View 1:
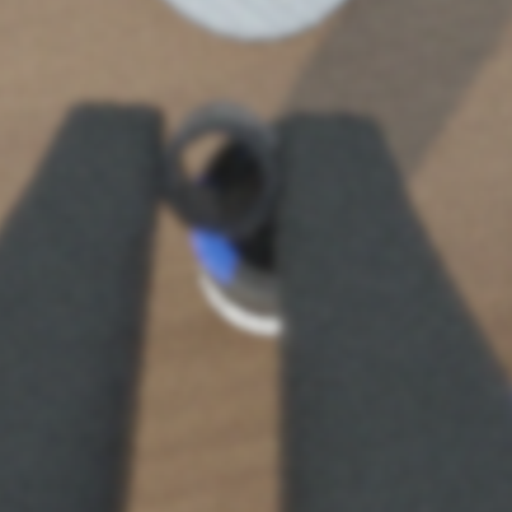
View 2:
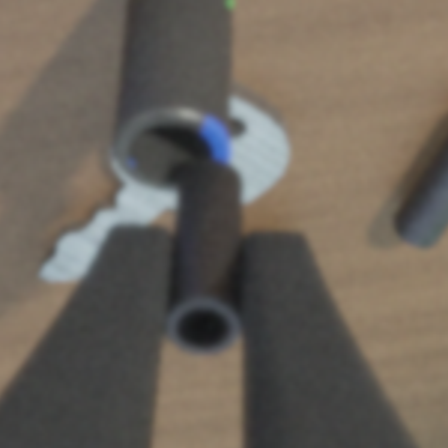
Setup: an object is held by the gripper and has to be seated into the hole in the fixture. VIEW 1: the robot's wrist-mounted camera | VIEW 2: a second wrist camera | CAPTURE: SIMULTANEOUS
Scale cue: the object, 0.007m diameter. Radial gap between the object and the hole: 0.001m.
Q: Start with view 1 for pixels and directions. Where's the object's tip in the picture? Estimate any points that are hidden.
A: [222, 152]
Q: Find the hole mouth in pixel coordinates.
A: [281, 208]
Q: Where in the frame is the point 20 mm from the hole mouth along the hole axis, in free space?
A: [286, 170]
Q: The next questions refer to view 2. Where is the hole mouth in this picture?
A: [171, 154]
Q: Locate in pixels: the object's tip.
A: [210, 185]
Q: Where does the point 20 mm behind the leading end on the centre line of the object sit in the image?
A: [204, 312]
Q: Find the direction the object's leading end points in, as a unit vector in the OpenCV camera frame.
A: [0.02, -0.51, 0.86]
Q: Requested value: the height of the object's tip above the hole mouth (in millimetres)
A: 0.9 mm
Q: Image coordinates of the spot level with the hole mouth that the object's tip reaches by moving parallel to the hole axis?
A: [210, 179]
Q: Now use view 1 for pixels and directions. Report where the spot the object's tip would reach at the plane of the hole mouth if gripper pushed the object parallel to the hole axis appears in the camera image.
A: [222, 154]
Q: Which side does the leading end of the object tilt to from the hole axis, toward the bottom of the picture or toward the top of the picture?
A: Up
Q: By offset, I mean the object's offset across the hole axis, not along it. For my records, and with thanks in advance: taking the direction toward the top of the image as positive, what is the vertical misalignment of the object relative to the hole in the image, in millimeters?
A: +3.7 mm
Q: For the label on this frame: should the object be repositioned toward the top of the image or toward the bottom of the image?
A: Bottom
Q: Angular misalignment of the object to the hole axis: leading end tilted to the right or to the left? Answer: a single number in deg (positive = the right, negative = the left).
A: 0
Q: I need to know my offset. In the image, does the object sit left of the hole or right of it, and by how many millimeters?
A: Left of it, 4.0 mm
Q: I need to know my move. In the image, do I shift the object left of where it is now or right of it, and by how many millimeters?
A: Right of it, 4.0 mm
